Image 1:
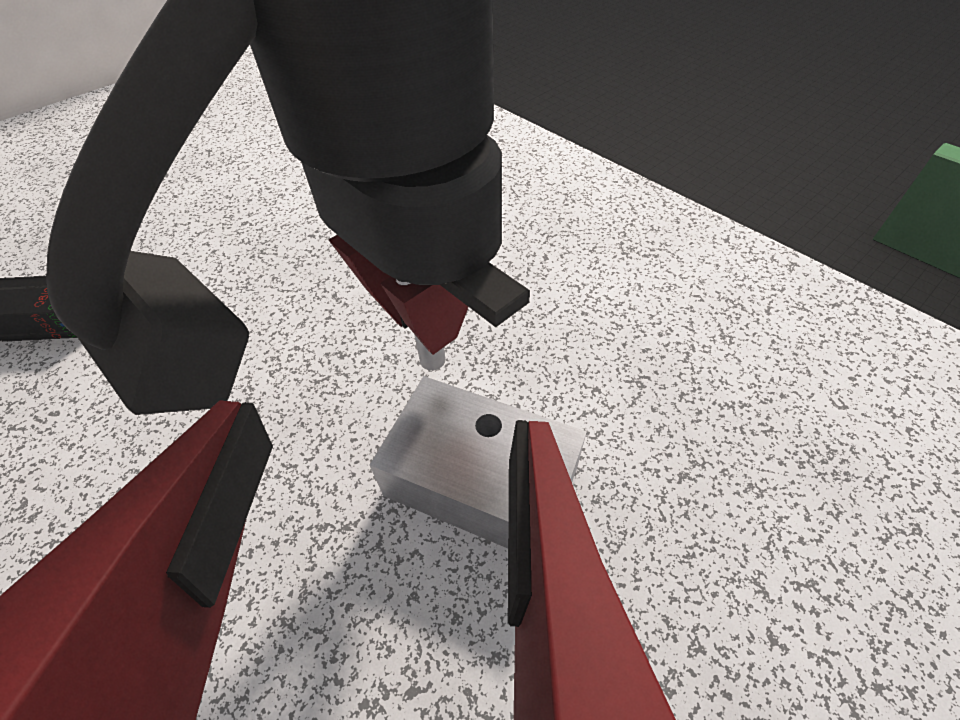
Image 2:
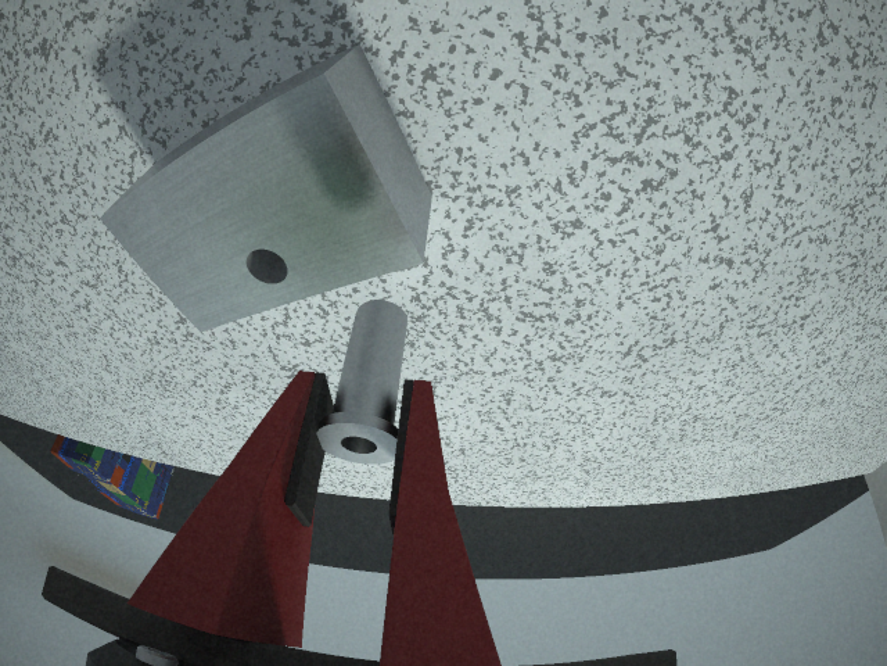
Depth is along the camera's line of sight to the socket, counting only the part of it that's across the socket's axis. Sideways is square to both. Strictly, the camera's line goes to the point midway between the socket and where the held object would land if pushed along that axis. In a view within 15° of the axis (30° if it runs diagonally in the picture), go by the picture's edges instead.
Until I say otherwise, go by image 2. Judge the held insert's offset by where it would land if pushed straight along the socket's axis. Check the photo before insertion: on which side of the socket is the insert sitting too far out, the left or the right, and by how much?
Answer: The right, 28.6 mm

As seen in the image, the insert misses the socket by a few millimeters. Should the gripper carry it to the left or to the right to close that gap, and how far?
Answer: To the left, 28.6 mm

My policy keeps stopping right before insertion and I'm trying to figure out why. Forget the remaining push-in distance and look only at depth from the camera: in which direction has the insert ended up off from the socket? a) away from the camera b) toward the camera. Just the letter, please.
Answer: b
